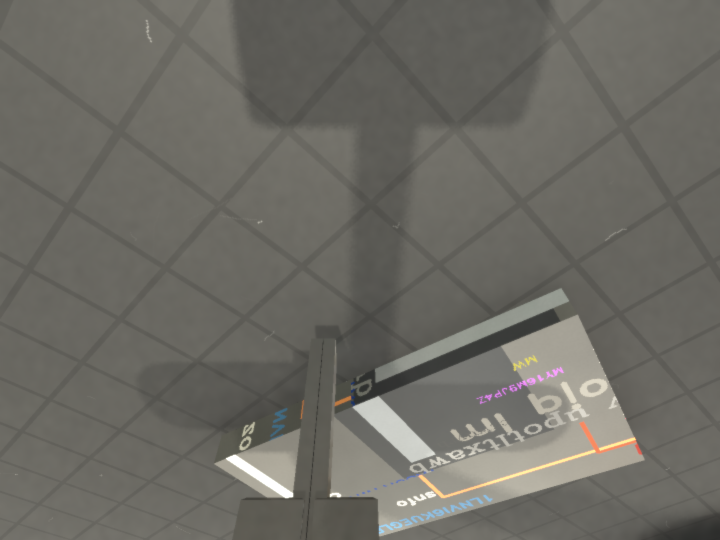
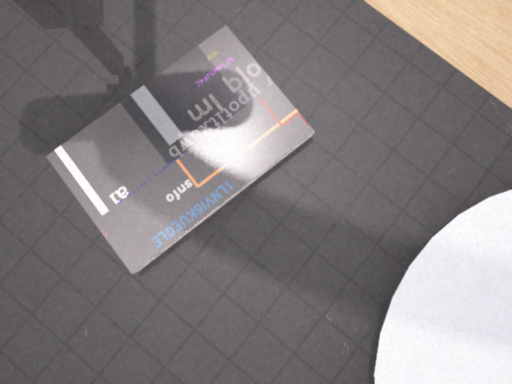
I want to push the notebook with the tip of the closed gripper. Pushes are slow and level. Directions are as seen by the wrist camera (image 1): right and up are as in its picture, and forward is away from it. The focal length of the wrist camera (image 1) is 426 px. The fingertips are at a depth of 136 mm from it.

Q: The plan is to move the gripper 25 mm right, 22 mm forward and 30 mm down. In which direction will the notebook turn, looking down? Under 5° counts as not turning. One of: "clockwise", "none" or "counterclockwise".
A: none
